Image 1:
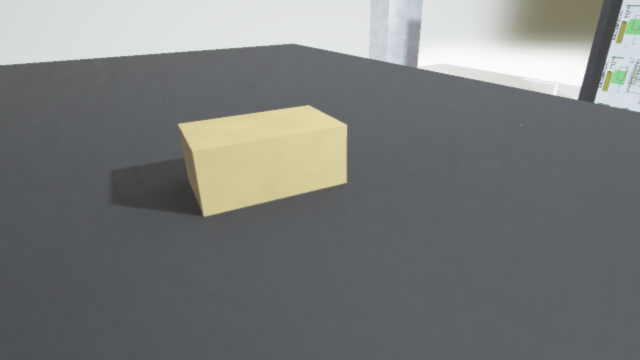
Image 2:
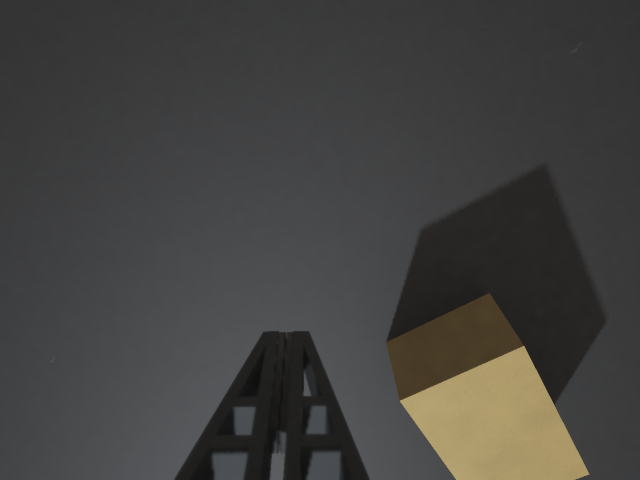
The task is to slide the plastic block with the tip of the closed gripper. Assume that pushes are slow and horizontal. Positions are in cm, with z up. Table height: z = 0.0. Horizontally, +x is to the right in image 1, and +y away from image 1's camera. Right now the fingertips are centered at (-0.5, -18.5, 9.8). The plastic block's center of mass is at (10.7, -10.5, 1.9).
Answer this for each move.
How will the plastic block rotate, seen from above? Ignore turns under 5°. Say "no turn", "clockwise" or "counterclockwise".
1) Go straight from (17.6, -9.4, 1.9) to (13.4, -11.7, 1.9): clockwise
